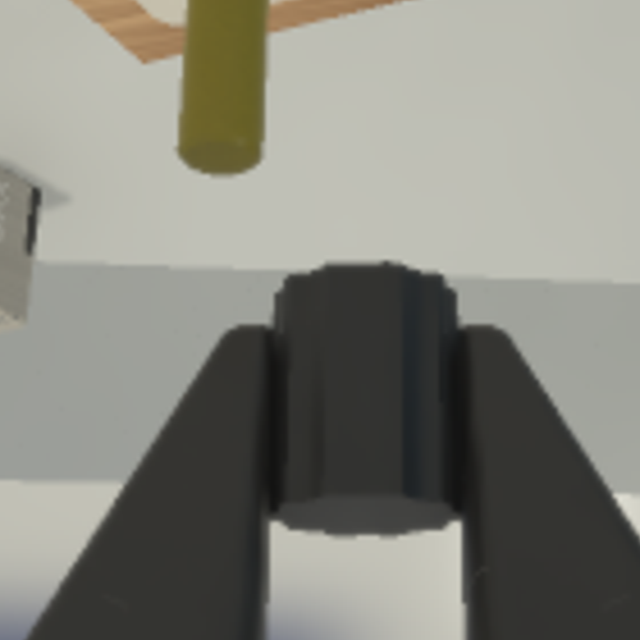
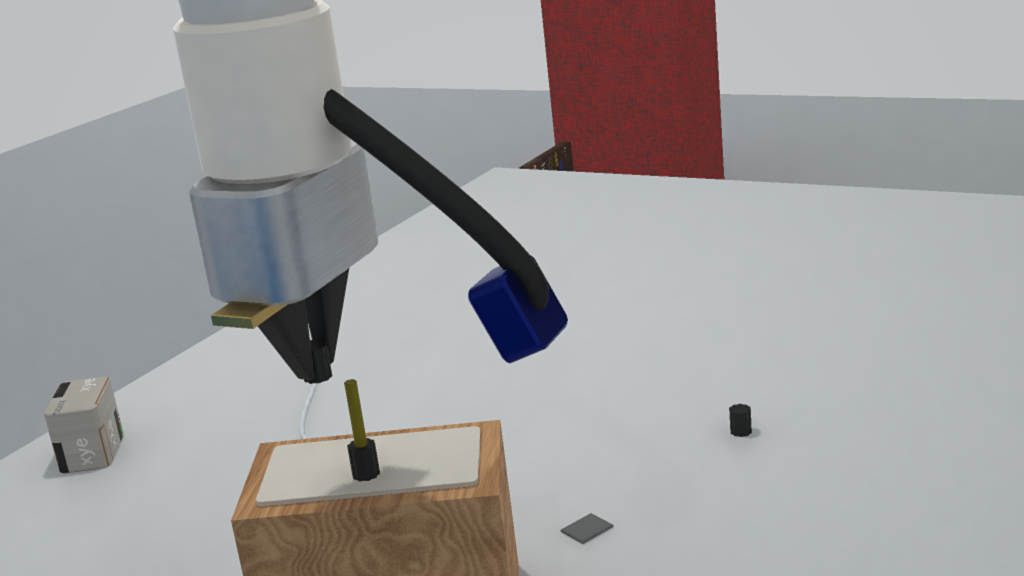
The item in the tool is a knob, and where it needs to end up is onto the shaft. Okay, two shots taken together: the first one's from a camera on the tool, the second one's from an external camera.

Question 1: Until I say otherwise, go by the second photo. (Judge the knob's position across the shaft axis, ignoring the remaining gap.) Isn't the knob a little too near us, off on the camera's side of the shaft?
Yes

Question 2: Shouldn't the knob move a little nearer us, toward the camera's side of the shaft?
No

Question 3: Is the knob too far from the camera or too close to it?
Too close to the camera, by 3 mm.

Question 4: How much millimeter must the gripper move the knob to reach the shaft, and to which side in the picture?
16 mm to the right

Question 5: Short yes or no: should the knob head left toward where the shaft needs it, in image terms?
No
